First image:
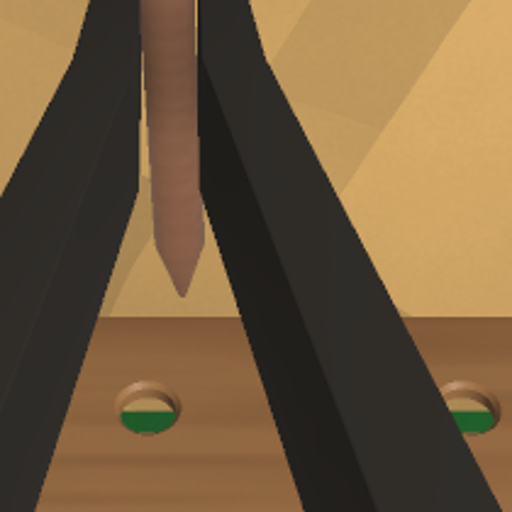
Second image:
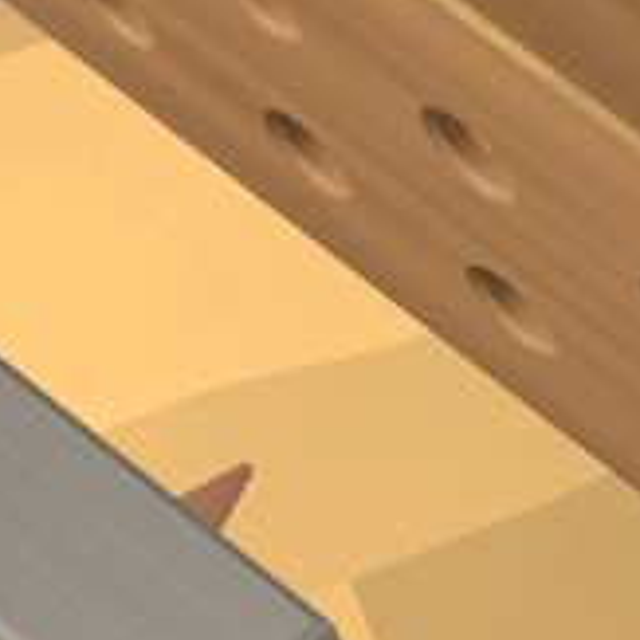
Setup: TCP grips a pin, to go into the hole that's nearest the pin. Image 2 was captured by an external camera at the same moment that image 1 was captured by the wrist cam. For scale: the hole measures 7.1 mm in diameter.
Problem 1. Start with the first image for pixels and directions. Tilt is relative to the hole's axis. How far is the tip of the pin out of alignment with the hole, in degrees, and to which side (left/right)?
2.5 degrees, right
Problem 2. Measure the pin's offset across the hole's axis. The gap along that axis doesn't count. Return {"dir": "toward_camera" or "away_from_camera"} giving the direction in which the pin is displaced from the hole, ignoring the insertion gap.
{"dir": "toward_camera"}
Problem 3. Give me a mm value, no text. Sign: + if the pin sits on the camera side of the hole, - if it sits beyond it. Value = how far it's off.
1.5
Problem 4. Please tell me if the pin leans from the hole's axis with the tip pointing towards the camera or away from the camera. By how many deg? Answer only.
Away, 1.4°
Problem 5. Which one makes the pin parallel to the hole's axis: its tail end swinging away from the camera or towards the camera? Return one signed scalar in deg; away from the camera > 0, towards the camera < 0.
1.4
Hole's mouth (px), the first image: (147, 407)
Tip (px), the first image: (182, 294)
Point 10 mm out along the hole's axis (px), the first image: (147, 350)
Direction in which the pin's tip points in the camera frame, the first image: [0.04, 0.86, 0.51]
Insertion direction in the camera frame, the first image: [0.00, 0.87, 0.49]
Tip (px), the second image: (249, 466)
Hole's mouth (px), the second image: (511, 310)
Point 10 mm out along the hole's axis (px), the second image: (409, 407)
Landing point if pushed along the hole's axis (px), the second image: (464, 266)
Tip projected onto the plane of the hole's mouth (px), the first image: (181, 416)
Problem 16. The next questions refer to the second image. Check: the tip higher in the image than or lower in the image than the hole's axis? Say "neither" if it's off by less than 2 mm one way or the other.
Higher
